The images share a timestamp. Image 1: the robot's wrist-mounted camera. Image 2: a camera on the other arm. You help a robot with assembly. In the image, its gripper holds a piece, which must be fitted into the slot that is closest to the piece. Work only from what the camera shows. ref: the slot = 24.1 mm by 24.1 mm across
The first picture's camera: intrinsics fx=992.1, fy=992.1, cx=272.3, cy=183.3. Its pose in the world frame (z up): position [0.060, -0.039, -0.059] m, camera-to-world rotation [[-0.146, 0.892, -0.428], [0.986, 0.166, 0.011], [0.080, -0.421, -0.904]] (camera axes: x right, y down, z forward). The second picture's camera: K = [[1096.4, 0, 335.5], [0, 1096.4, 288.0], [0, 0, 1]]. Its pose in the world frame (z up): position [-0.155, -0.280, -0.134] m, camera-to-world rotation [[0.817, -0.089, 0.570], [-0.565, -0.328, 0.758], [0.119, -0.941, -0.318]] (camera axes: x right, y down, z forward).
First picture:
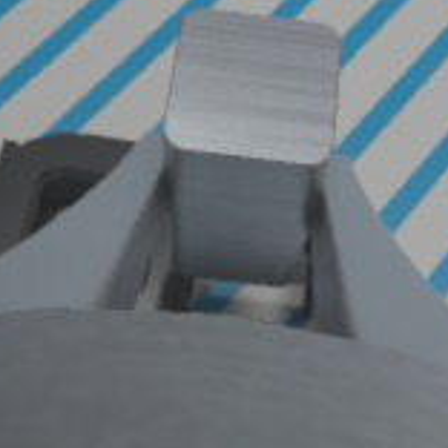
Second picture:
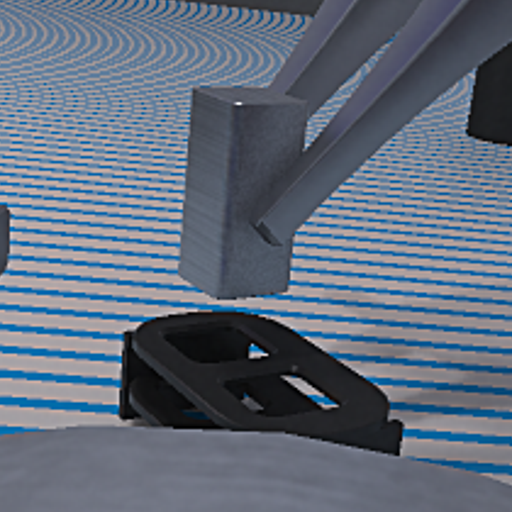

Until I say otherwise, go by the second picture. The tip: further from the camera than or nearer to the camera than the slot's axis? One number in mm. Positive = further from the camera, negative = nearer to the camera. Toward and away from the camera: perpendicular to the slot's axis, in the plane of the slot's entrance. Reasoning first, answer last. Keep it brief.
The second picture: tip at (232, 282), slot at (217, 341)
The first picture: tip at (237, 223), slot at (254, 259)
Let g be the gap along the axis, d the offset away from the second picture's camera, and s the offset to the right in the second picture
s ≈ 2.6 mm
In the second picture it looks 15.8 mm out along the axis: 0.93 g + 0.37 d = 15.8
In the first picture it looks -4.2 mm across the axis (right is positive): 0.86 d - 0.5 s = -4.2
Solving: g = 18.3 mm, d = -3.4 mm
So: -3.4
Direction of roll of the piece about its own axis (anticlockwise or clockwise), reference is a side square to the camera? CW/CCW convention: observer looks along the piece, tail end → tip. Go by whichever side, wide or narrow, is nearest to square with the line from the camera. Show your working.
Across its tip, its midline runs from (195, 287) to (268, 278)
Square to the camera, that would run from (189, 278) to (276, 286)
So it's rolled about 34° anticlockwise
So: anticlockwise
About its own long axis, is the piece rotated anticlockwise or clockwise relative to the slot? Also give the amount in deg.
3° anticlockwise
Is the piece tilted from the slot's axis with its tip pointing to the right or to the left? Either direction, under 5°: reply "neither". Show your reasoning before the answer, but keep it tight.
Tip at (232, 282)
50 mm back along its center line: (250, 96)
If it were straight, that would be at (250, 96)
The difference has a component of 0.1 px to the left
At about 3.98 px/mm, that's 0.1 / 3.98 = 0.0 mm
Its tail end leans asin(0.0 / 50) = 0° that way
So: neither
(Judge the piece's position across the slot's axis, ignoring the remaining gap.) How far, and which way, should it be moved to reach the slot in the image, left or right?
2.6 mm left
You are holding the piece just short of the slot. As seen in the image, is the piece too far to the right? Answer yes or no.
Yes
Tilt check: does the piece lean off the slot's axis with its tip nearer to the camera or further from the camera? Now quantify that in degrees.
0°
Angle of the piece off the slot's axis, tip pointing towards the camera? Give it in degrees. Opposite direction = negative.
0
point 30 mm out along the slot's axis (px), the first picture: (265, 198)
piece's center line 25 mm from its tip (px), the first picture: (245, 163)
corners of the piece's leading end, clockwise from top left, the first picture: (183, 159), (305, 174), (294, 290), (165, 274)
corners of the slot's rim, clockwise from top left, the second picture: (158, 330), (234, 321), (277, 351), (199, 363)
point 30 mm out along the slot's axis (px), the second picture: (227, 236)
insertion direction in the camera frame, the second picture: [-0.12, 0.94, 0.32]
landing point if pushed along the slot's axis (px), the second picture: (226, 346)
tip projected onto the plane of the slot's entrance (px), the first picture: (233, 258)
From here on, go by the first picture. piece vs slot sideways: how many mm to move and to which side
4.2 mm, right
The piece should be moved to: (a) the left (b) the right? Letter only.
b
